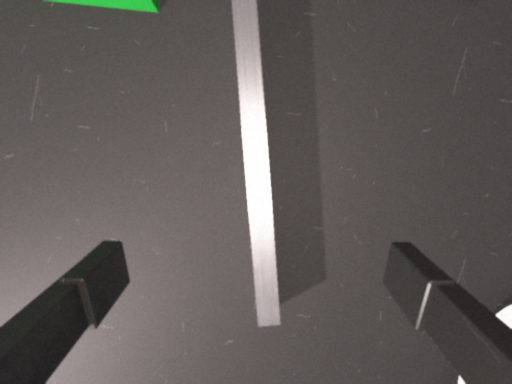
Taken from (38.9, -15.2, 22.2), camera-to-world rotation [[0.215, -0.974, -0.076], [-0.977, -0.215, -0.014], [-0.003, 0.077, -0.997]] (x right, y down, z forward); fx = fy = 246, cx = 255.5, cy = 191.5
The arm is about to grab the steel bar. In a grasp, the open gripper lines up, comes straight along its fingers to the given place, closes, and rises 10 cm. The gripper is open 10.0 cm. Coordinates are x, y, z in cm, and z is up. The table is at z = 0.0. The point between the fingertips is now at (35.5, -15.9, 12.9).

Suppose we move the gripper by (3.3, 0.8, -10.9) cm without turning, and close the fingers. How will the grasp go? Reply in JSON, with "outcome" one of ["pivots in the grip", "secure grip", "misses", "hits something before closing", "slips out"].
{"outcome": "secure grip"}

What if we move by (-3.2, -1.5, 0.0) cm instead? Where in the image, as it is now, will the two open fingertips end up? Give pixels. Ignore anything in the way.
(151, 346) and (403, 347)

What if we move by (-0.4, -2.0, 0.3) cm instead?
(173, 285) and (439, 286)

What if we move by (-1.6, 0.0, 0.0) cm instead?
(120, 299) and (375, 301)
